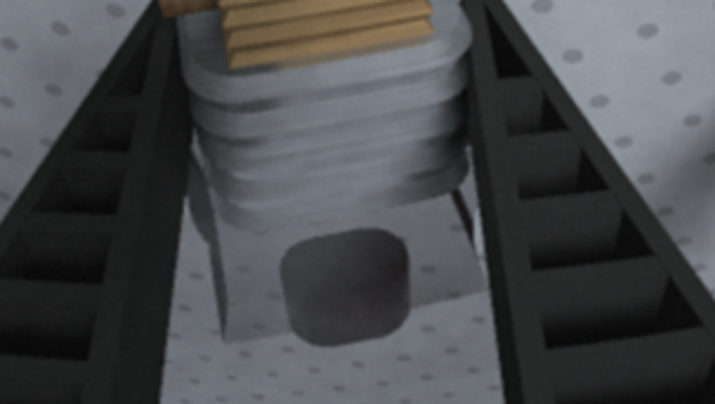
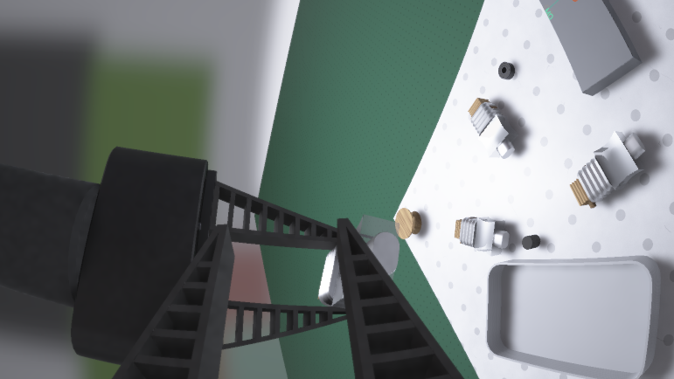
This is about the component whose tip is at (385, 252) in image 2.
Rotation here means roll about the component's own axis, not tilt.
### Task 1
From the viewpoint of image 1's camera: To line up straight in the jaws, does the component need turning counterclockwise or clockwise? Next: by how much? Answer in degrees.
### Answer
12 degrees clockwise
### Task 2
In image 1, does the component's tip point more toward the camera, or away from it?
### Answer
Away
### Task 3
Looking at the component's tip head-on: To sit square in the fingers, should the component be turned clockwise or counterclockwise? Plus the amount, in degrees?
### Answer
12 degrees counterclockwise
